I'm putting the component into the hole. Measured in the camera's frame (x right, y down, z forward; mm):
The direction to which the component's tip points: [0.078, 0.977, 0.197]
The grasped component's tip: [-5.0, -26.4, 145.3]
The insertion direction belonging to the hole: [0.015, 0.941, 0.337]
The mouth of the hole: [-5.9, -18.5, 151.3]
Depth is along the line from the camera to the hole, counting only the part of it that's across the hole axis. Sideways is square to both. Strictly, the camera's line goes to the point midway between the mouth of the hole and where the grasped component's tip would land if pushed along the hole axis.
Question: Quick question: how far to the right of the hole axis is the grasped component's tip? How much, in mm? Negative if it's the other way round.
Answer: 1

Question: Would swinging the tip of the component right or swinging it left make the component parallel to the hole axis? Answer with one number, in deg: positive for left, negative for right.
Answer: 3.3

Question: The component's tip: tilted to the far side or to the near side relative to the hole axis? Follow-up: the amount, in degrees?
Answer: 8.4 deg to the near side

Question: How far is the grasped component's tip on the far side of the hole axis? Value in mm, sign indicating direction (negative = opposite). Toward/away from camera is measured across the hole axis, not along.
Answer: -3
